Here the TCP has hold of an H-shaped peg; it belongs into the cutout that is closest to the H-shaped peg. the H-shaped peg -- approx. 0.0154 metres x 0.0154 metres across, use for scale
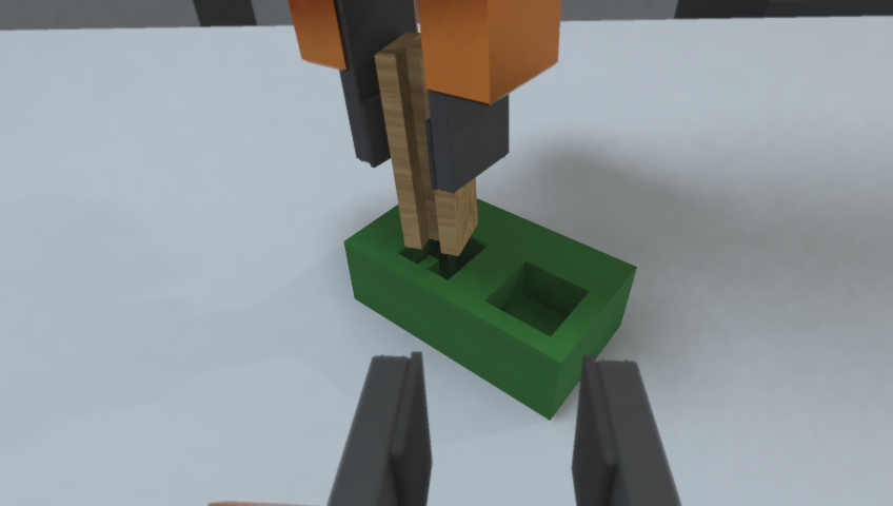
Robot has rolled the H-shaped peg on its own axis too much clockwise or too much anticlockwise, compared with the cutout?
anticlockwise
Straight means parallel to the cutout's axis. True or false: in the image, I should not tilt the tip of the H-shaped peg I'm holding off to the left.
False
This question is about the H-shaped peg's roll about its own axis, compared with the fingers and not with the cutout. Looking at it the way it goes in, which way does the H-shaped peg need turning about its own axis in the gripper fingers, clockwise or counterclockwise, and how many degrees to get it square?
17.0° clockwise
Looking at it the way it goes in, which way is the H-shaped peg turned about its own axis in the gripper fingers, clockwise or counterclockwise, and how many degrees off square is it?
17.0° counterclockwise
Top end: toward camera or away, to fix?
toward
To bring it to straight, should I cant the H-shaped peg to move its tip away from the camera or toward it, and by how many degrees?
Tip away from the camera, 2.9°
